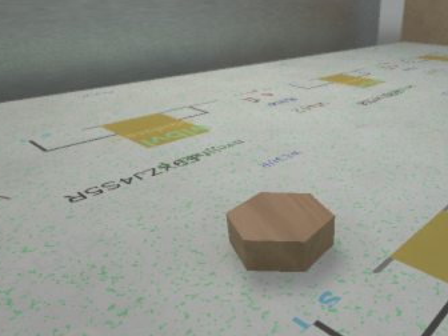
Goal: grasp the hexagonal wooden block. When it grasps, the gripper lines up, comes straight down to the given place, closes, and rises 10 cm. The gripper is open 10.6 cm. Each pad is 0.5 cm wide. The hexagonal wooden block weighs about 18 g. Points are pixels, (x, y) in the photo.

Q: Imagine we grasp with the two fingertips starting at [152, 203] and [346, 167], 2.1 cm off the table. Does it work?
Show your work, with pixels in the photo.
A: Way in: clear.
Between the pads: nothing. They close 0.4 cm short of it.
Answer: No
